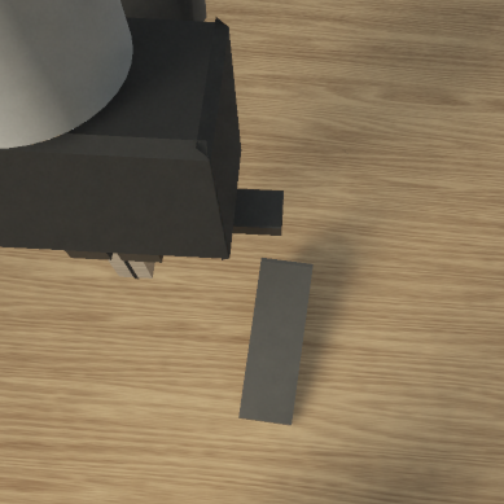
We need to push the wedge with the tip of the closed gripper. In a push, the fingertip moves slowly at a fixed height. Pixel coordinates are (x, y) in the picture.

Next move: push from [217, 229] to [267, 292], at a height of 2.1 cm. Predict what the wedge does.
It slides, and turns clockwise by about 15° (seen from above).
